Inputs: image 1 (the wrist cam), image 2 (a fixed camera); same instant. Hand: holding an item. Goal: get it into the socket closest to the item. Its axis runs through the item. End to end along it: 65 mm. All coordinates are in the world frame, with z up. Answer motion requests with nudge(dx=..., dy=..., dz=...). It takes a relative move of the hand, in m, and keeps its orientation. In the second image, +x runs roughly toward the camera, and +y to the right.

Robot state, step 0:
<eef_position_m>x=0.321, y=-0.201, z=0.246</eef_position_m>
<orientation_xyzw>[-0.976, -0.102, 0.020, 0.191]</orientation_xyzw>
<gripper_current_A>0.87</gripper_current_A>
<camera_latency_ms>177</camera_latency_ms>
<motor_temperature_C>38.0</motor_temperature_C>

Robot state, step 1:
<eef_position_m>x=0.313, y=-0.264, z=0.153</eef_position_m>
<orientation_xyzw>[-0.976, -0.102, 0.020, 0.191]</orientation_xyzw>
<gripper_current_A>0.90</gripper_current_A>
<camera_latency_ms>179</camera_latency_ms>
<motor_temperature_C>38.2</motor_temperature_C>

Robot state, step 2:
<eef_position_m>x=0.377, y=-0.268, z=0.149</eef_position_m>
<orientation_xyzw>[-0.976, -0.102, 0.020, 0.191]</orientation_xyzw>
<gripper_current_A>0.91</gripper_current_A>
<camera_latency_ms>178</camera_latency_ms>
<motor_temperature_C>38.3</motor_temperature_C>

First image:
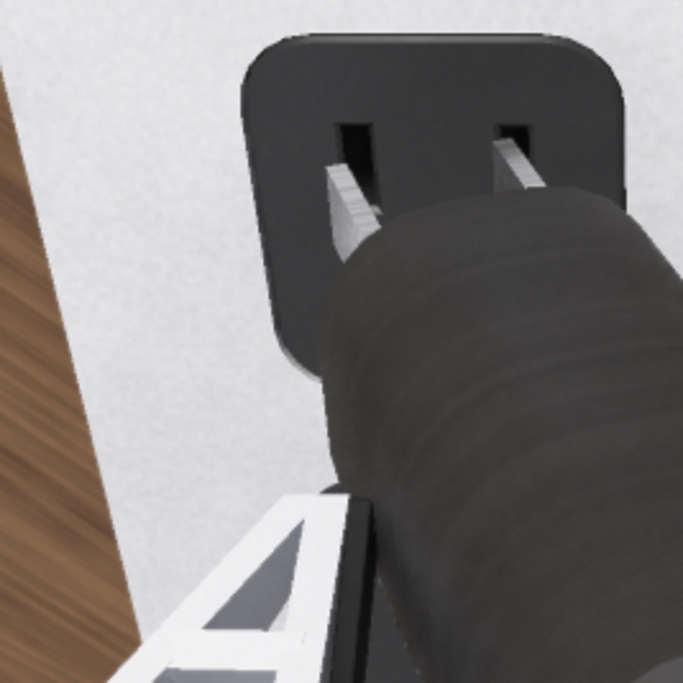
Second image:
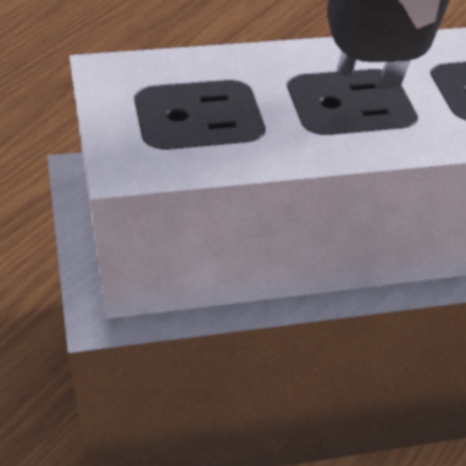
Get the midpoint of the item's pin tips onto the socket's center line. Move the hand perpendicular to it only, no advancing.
nudge(dx=0.001, dy=-0.003, dz=0.000)

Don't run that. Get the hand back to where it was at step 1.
nudge(dx=-0.064, dy=0.004, dz=0.004)
